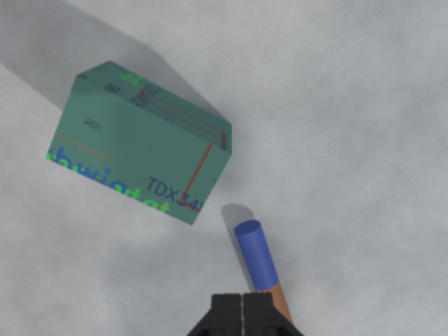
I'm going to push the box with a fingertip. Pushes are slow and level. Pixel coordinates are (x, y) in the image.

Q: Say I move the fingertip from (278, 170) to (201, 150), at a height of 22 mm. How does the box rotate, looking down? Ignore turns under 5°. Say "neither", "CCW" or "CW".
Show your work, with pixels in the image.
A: In the image, it goes mostly left.
The center of mass is at (149, 139).
The push's line passes through the center of mass.
Pushing left, through the center of mass, slides it with almost no turn.
Answer: neither
